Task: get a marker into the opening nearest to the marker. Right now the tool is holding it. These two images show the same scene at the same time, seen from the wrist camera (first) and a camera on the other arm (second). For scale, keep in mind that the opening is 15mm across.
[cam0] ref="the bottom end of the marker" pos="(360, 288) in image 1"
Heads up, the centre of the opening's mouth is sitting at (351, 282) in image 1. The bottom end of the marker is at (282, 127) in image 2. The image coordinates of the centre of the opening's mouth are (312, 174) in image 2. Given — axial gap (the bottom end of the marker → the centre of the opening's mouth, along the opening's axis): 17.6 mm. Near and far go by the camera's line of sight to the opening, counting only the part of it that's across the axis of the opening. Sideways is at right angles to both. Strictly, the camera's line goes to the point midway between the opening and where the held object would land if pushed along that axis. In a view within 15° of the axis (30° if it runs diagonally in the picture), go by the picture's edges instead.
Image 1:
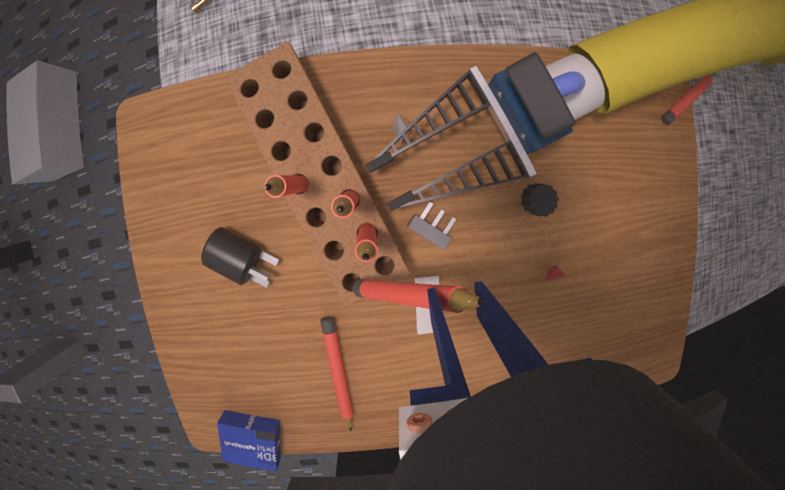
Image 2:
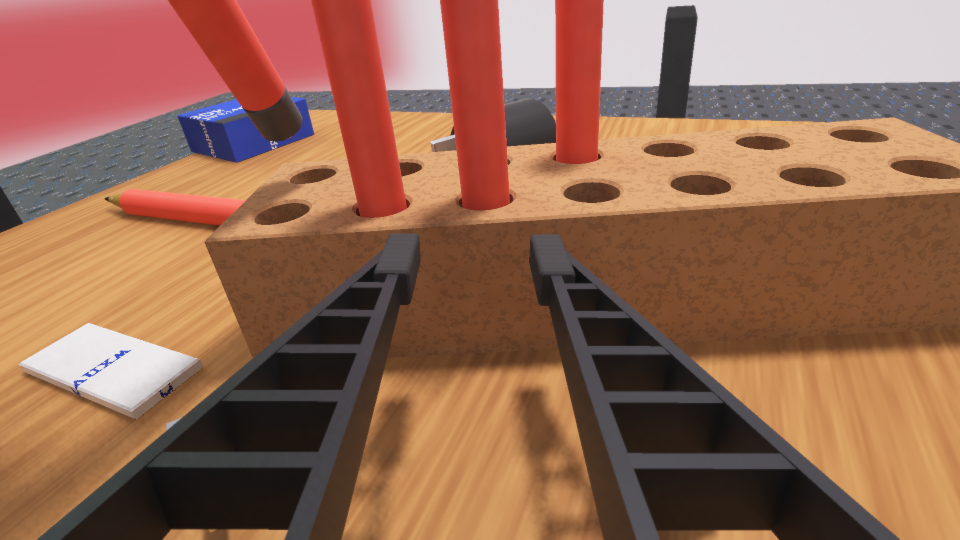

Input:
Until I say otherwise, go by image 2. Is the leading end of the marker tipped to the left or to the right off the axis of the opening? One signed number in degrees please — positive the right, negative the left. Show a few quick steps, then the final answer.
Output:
Leading end at (282, 127)
30 mm back along its center line: (228, 40)
If it were straight, that would be at (250, 15)
The difference has a component of 27.3 px to the left
At about 4.12 px/mm, that's 27.3 / 4.12 = 6.6 mm
Its tail end leans asin(6.6 / 30) = 13° that way, so its leading end points to the right
Answer: 13

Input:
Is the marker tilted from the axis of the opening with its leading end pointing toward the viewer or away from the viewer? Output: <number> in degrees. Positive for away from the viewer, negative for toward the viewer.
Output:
27

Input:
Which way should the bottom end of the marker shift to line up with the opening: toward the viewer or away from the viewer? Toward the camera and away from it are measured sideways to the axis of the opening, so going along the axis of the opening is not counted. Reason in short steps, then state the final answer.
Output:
Image 2: leading end at (282, 127), opening at (312, 174)
Image 1: leading end at (360, 288), opening at (351, 282)
Let g be the gap along the axis, d the offset away from image 2's camera, and s the offset to the right in image 2
s ≈ -4.8 mm
In image 2 it looks 15.0 mm out along the axis: 0.95 g + 0.31 d = 15.0
In image 1 it looks 2.8 mm out along the axis: 0.28 g + 0.84 d - 0.47 s = 2.8
Solving: g = 17.5 mm, d = -5.2 mm
Answer: Away

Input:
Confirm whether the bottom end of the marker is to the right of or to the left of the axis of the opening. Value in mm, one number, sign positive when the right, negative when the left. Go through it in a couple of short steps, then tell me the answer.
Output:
Leading end at (282, 127), opening at (312, 174)
Gap along the axis ≈ 17.6 mm
Pushed straight in, it lands at (298, 182)
Its miss has a component of 15.5 px to the left
Scale that way ≈ 3.23 px/mm
Offset = 15.5 / 3.23 = 4.8 mm
Answer: -4.8
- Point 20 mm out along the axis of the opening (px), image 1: (350, 290)
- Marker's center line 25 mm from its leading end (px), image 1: (376, 290)
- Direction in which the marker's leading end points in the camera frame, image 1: [-0.51, 0.05, 0.86]
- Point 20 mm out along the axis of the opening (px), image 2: (295, 112)
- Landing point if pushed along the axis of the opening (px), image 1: (360, 281)

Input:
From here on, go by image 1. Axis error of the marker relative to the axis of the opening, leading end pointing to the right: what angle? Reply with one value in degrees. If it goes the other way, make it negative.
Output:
-25

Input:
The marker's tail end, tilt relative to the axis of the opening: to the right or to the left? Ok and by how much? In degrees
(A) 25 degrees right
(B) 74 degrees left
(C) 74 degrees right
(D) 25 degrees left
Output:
A
